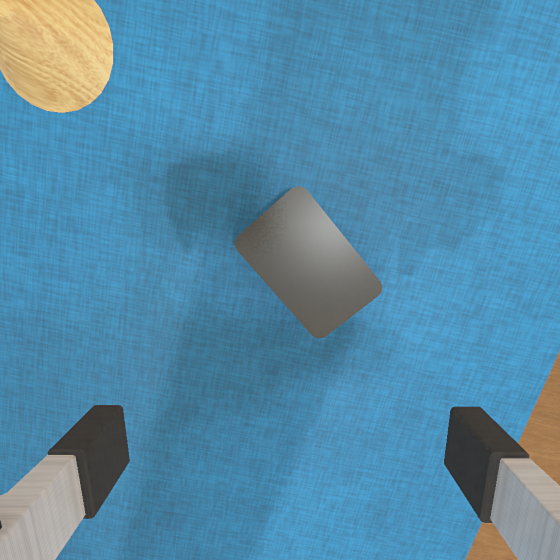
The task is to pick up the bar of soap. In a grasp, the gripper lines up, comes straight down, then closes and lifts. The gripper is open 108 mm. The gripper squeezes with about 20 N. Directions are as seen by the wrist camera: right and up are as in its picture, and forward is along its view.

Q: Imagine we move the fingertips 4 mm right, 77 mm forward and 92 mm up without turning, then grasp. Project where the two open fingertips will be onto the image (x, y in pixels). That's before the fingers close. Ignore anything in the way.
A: [199, 214] and [381, 213]

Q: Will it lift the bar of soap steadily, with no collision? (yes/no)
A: no
